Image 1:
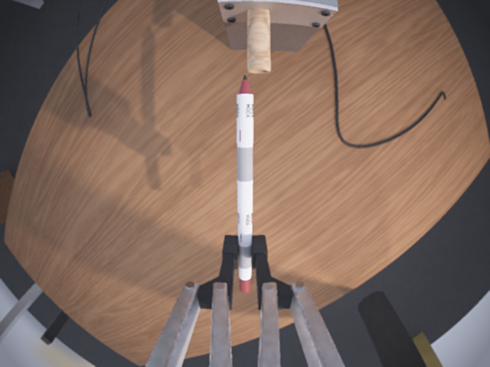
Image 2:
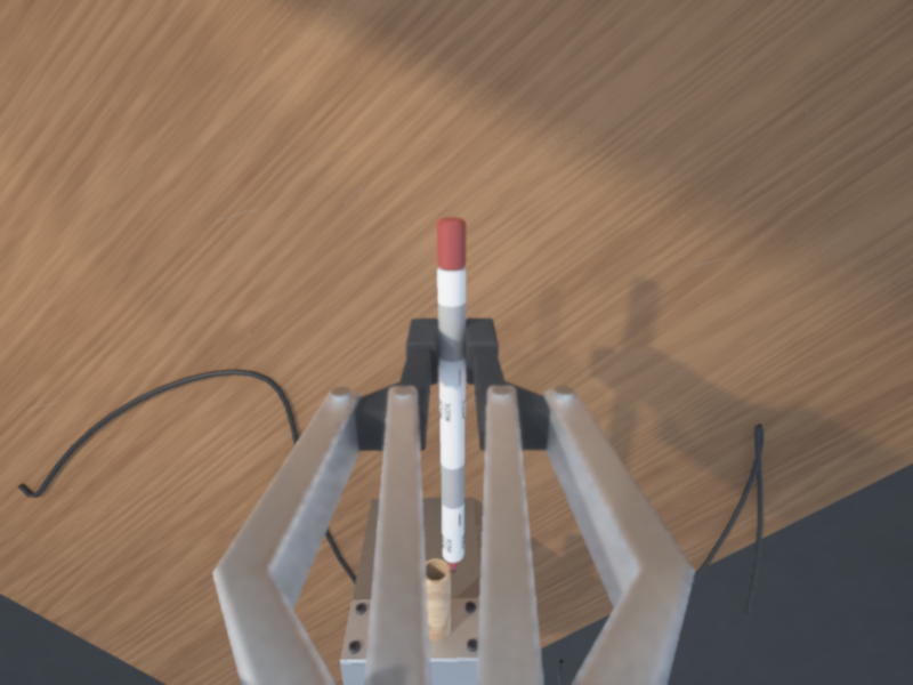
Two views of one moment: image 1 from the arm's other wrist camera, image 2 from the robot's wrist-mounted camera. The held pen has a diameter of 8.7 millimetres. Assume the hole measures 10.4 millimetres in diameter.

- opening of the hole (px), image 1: [258, 71]
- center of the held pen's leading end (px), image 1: [244, 75]
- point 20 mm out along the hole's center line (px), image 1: [258, 105]
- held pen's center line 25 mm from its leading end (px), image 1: [244, 119]
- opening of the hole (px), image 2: [435, 570]
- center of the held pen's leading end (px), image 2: [453, 572]
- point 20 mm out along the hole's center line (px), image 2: [434, 536]
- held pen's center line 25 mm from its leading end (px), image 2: [453, 529]
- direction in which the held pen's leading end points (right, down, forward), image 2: [0.01, 0.90, 0.43]
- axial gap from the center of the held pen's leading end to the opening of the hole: 0.0029 m
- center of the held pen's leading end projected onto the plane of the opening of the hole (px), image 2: [453, 577]
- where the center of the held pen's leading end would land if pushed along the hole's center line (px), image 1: [244, 70]

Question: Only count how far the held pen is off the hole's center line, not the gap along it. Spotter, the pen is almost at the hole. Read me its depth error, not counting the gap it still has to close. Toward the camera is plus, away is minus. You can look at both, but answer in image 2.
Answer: +3.6 mm

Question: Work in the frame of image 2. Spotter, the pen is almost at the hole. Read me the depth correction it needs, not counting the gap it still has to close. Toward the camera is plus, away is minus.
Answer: -3.6 mm

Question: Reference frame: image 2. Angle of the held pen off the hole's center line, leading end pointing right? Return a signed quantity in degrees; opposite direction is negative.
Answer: 0

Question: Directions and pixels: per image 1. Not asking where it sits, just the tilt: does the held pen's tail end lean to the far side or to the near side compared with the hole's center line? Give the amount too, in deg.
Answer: 0°
